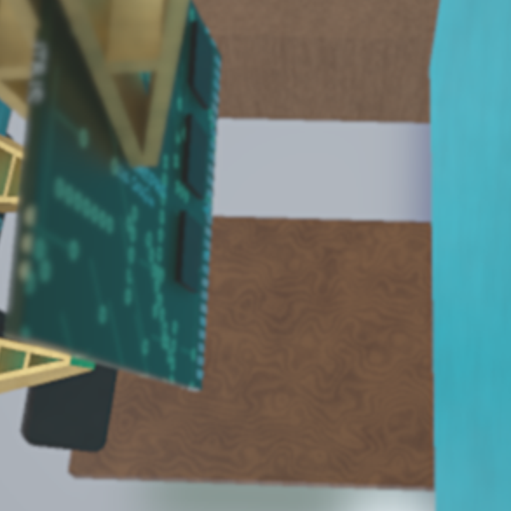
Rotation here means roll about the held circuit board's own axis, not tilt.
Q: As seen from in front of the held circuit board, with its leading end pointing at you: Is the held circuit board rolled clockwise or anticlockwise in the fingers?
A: anticlockwise
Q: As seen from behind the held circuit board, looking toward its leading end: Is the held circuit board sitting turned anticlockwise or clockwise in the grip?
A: clockwise
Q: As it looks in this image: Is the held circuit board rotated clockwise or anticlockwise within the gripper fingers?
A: clockwise
